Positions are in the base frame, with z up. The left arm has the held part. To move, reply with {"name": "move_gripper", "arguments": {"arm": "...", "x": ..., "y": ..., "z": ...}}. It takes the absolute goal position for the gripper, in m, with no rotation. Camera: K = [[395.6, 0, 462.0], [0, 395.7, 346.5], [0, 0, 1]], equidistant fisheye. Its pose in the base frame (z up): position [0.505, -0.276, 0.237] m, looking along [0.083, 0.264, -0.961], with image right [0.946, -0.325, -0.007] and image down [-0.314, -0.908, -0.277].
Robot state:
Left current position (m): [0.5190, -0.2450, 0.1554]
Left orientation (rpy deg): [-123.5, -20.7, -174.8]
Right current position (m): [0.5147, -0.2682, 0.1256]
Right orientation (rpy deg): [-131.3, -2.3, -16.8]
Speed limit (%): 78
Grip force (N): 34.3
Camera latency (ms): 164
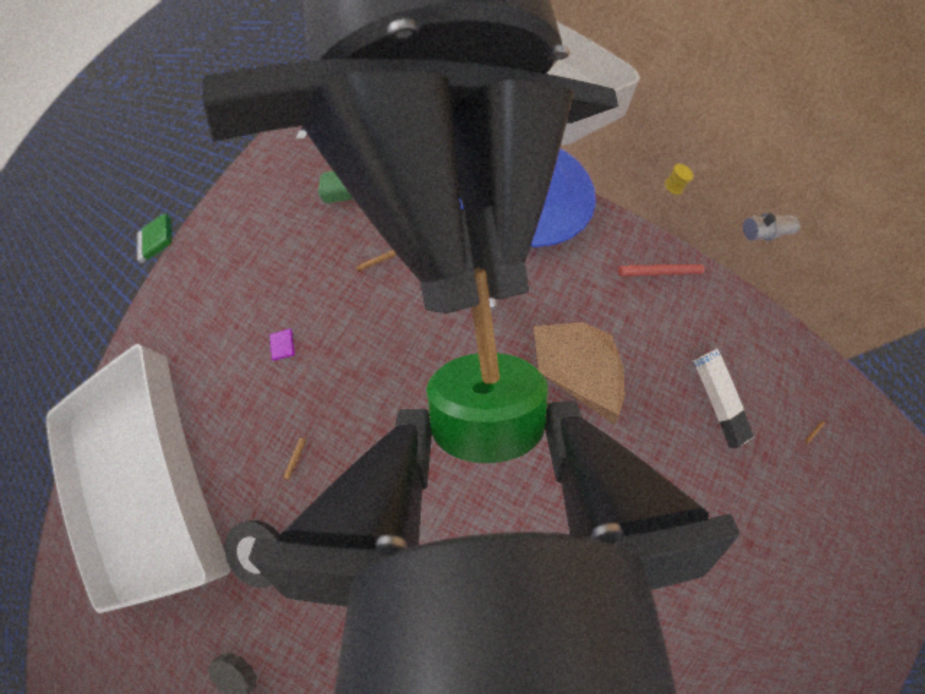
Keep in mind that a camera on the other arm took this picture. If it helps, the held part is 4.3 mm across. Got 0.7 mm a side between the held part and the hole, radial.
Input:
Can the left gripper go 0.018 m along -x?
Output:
{"name": "move_gripper", "arguments": {"arm": "left", "x": 0.5010, "y": -0.2450, "z": 0.1554}}
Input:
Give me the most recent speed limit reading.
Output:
78%
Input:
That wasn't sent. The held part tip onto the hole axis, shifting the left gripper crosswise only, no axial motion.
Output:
{"name": "move_gripper", "arguments": {"arm": "left", "x": 0.5176, "y": -0.2431, "z": 0.1539}}
